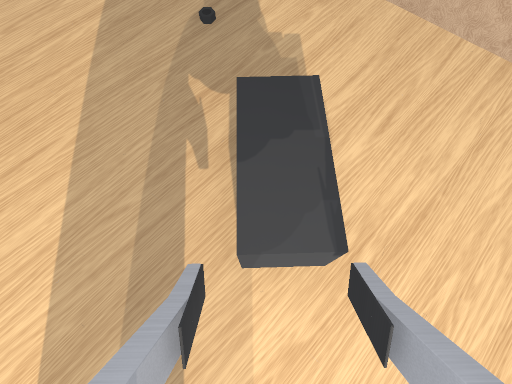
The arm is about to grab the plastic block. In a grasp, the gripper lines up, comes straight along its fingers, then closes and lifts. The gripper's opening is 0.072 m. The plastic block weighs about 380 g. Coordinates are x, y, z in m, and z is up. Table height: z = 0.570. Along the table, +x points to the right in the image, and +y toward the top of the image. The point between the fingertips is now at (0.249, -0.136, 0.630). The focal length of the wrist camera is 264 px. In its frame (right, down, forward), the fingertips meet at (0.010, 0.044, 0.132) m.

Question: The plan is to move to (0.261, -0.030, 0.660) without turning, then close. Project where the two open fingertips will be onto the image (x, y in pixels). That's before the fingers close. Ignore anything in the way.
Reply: (231, 74) and (362, 73)

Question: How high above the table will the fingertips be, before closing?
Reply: 0.090 m

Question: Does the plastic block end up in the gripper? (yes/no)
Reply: no
